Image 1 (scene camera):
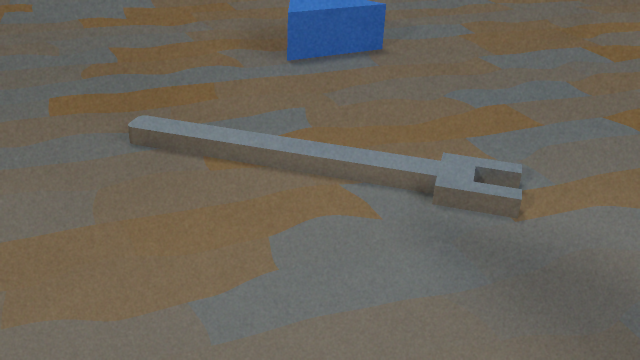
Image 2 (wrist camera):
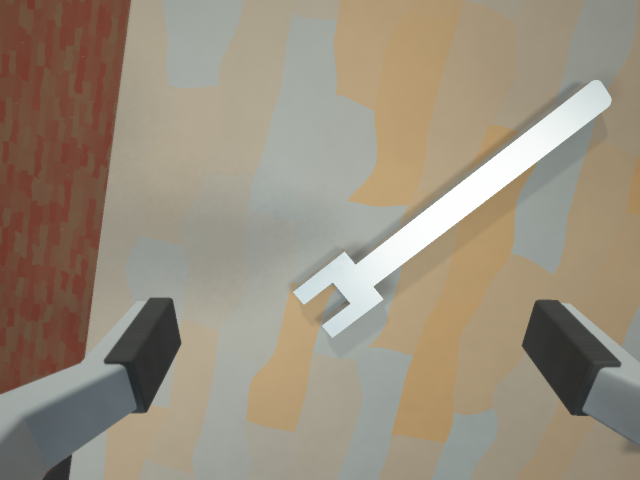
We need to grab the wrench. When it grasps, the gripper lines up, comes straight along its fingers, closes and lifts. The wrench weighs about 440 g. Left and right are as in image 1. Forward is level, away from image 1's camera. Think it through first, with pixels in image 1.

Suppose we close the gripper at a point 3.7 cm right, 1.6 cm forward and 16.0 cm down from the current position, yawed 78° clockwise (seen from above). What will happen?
Open fingertips: [437, 264] and [533, 193]
Their height above the table: -1.6 cm
Way in: a finger hits the table at [457, 252].
Answer: A finger hits the table on the way in.
